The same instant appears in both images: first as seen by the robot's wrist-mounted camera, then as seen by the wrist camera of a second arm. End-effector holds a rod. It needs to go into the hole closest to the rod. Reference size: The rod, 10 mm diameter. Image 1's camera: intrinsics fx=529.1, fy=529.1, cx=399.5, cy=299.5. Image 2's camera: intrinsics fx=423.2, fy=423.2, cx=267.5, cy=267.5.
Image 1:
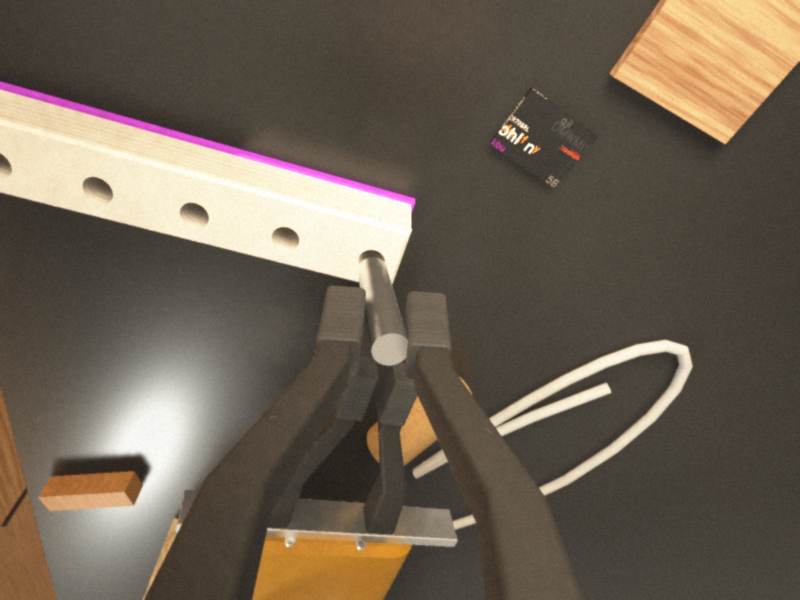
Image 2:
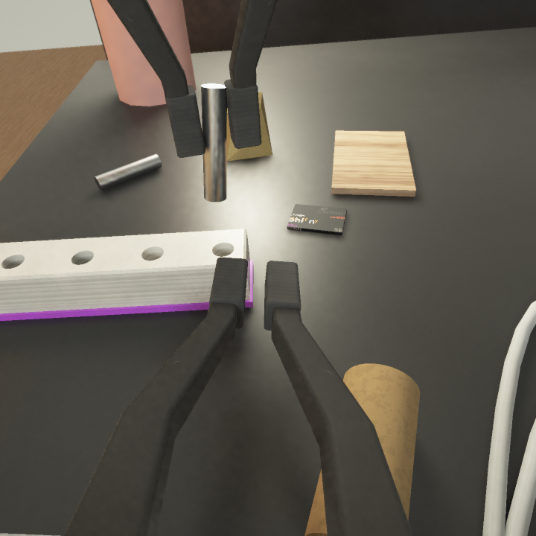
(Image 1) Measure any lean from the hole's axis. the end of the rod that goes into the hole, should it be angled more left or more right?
right
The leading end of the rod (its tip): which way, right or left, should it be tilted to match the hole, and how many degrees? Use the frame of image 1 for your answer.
Right, 8°
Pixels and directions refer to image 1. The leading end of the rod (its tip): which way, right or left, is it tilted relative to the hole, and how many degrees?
Left, 8°
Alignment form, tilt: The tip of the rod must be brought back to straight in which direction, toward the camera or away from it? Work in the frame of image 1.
The tip must be brought back 8° toward the camera.
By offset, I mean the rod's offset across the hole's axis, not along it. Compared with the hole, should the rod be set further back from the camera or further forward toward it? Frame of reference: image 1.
Further back
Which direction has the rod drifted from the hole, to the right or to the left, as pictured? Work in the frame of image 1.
It has drifted to the right.
